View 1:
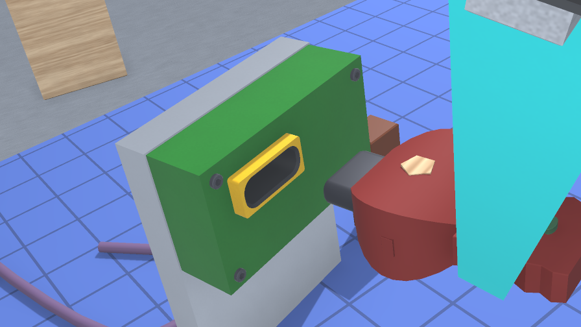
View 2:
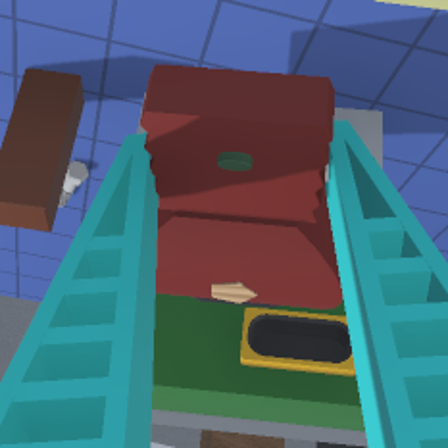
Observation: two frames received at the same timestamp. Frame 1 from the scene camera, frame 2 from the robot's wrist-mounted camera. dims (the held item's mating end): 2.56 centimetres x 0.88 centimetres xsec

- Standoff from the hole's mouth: 16.6 mm
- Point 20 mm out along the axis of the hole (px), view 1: (320, 193)
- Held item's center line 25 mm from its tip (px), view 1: (407, 196)
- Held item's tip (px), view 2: (238, 289)
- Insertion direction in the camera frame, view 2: [0.01, 0.53, 0.85]
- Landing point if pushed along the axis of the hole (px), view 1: (307, 163)
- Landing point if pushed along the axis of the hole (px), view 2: (238, 313)
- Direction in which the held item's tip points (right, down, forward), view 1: [-0.77, -0.26, 0.59]
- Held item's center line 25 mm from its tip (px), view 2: (238, 246)
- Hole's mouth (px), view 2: (300, 338)
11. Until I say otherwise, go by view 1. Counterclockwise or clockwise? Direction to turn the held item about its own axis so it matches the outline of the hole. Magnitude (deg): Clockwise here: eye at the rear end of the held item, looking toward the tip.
0°
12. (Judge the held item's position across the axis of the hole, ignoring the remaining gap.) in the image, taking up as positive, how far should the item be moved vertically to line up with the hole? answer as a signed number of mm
-8.2 mm
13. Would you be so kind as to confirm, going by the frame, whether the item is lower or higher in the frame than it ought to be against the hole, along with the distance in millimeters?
Higher, 8.2 mm
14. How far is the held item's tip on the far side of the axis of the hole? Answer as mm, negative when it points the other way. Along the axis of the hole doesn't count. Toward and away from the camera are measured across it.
16.3
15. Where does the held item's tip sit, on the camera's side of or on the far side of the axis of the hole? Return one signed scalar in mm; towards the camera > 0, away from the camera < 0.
-16.3
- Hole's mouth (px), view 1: (273, 176)
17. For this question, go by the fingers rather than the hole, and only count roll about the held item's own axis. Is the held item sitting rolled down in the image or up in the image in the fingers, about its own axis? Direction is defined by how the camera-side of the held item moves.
Up
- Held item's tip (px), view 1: (345, 175)
